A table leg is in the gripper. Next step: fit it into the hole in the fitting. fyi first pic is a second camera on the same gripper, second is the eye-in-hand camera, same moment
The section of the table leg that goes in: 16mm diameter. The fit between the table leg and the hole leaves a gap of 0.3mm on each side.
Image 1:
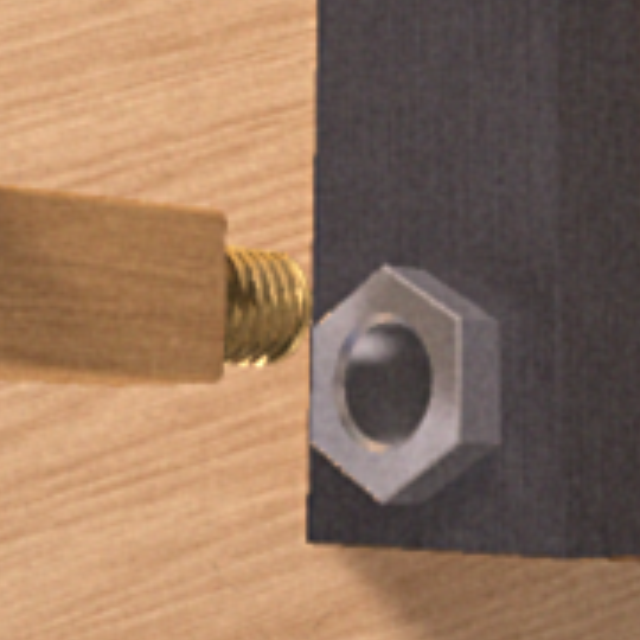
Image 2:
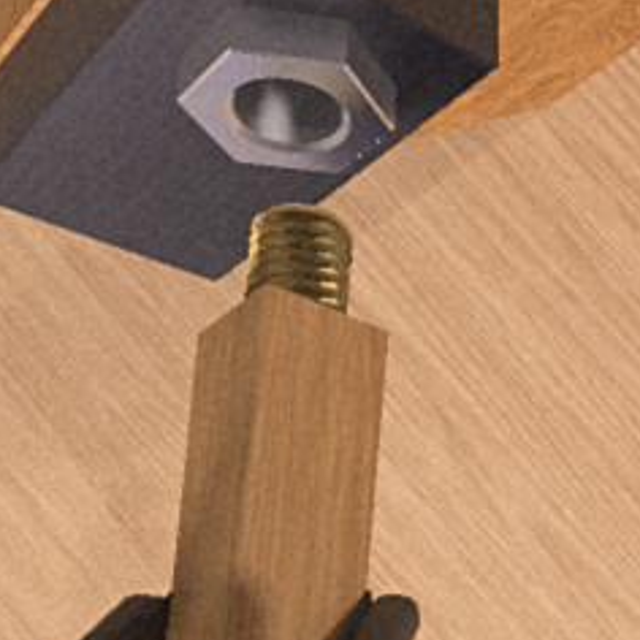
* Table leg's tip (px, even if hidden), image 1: [273, 308]
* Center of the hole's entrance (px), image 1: [381, 382]
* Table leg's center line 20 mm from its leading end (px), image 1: [163, 299]
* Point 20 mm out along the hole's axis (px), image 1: [274, 375]
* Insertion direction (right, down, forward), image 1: [0.69, 0.17, 0.71]
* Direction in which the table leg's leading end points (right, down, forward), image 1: [0.65, 0.16, 0.74]
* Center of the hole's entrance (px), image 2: [287, 117]
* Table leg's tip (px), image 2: [303, 230]
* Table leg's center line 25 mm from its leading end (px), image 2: [290, 367]
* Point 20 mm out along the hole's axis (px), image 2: [280, 228]
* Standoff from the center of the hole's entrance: 12 mm
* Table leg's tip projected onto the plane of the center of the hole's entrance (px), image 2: [307, 168]
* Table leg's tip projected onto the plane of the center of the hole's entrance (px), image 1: [334, 314]
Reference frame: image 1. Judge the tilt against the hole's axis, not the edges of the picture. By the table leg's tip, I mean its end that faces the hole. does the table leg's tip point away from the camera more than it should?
yes
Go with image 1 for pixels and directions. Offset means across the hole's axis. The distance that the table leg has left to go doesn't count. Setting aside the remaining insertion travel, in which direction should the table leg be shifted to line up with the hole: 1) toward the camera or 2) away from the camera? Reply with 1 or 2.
1
